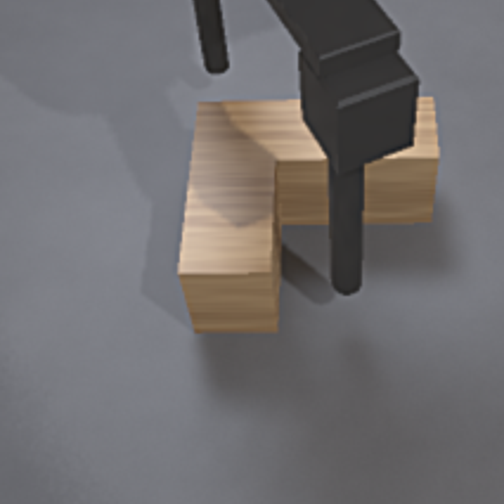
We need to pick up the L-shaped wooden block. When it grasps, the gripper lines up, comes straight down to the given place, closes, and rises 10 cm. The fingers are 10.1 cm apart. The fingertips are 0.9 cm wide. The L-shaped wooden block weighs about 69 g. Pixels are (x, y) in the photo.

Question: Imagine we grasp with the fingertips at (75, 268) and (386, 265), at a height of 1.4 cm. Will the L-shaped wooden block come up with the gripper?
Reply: Yes.
